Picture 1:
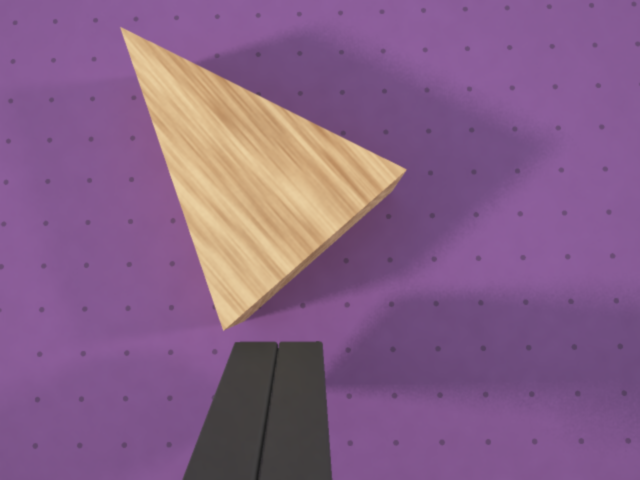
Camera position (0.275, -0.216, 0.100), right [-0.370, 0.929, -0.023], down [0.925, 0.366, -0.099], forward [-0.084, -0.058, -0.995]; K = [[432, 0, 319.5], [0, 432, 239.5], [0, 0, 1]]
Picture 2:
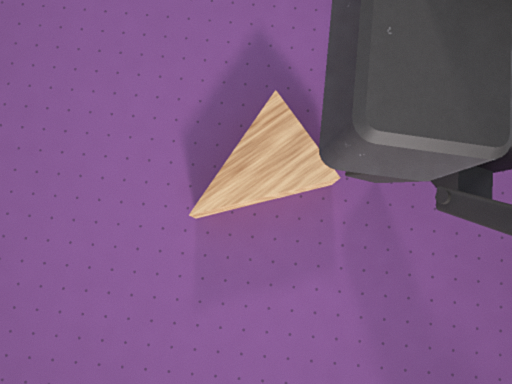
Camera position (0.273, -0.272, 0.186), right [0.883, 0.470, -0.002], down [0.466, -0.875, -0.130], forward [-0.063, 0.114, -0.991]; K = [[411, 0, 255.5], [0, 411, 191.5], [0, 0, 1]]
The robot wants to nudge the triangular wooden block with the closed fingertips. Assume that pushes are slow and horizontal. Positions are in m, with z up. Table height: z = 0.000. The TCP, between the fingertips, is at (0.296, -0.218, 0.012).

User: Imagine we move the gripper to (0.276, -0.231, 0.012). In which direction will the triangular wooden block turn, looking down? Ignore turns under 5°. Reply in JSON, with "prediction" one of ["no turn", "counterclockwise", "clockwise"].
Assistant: {"prediction": "clockwise"}

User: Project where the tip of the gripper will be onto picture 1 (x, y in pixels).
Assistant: (262, 261)

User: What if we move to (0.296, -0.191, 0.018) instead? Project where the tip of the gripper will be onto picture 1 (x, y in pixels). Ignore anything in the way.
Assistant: (416, 445)
